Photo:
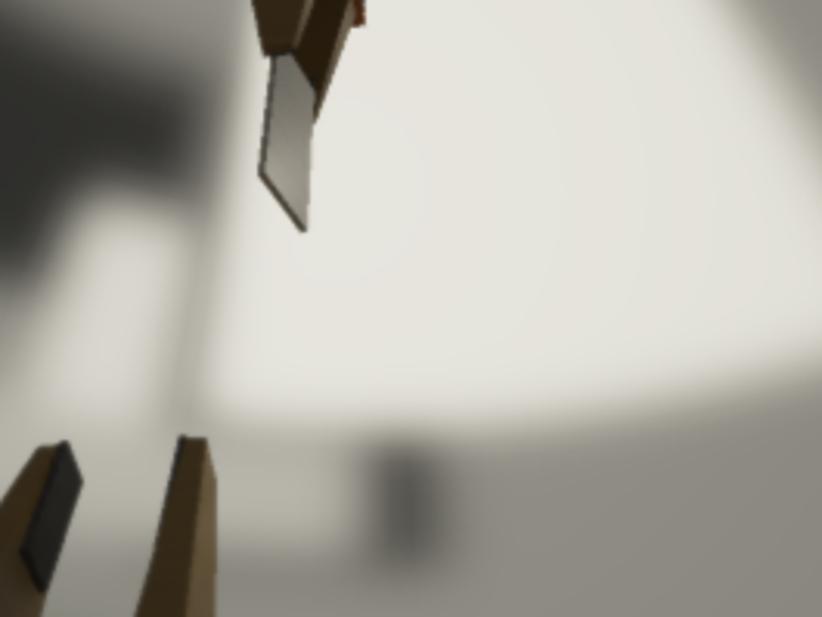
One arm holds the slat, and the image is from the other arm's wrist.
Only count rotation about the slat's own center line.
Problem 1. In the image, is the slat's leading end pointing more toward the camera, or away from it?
toward
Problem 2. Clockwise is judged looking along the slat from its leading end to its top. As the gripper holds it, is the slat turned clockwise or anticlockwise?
anticlockwise
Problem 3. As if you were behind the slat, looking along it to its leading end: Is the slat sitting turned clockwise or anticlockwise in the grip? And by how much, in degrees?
clockwise, 16°
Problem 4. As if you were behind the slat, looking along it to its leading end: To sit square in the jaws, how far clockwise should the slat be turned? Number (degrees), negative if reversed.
-16
